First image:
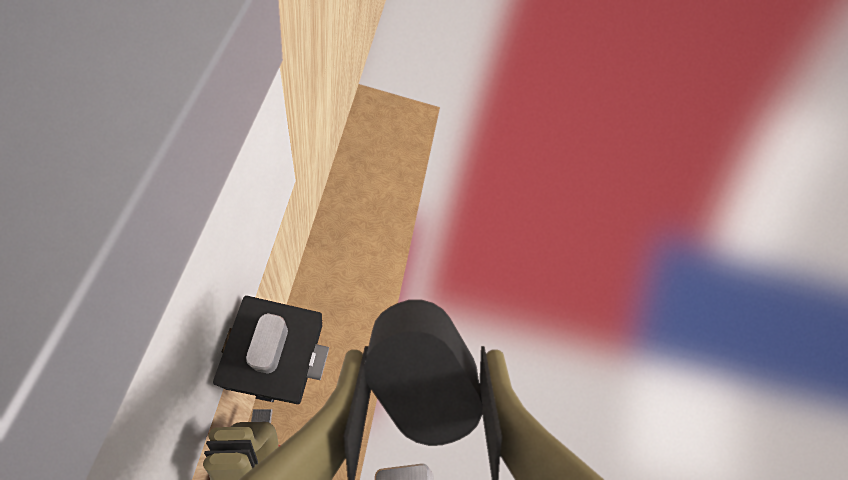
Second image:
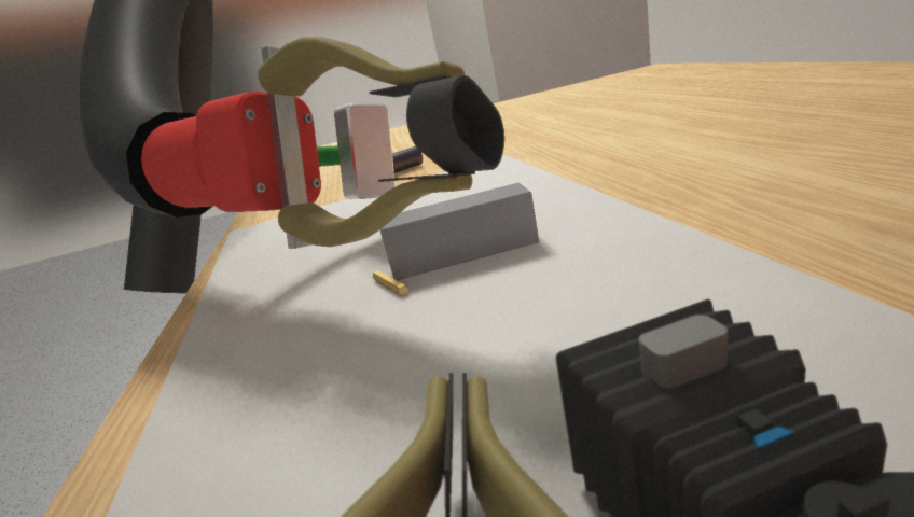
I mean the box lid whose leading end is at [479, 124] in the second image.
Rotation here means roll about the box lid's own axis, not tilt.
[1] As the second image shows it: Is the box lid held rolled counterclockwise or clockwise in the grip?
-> clockwise

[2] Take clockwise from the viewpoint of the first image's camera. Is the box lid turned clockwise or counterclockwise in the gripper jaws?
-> counterclockwise
